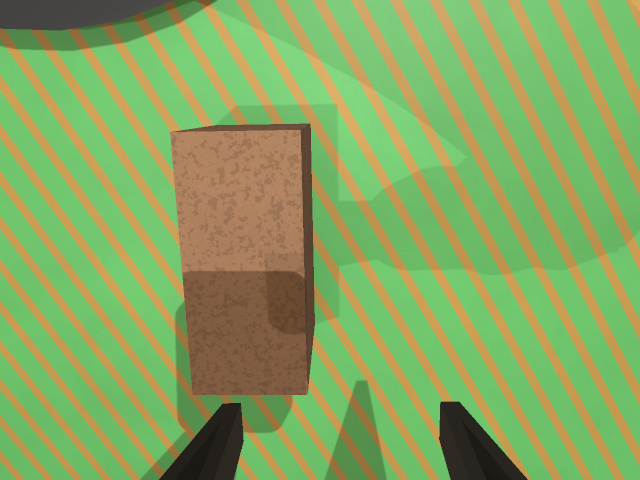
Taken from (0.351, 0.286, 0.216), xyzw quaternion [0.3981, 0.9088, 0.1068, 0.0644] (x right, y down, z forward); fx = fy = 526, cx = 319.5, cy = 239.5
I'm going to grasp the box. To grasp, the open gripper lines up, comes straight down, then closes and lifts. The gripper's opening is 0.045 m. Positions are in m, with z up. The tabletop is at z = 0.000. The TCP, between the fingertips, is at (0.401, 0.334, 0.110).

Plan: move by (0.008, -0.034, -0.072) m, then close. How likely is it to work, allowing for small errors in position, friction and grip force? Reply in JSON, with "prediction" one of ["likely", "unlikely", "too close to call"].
{"prediction": "likely"}

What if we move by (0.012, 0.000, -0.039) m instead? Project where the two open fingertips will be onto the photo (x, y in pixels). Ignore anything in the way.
(239, 370) and (387, 369)
